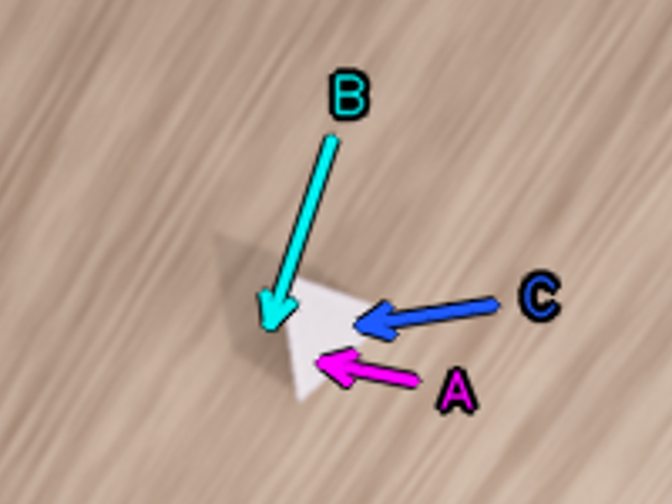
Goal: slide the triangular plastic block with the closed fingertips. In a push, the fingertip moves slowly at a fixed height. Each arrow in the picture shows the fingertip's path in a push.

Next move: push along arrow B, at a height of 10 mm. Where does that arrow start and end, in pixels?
From (331, 140) to (270, 324)

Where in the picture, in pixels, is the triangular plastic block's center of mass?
(322, 330)

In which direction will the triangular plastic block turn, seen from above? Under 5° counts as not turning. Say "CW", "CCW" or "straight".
CCW
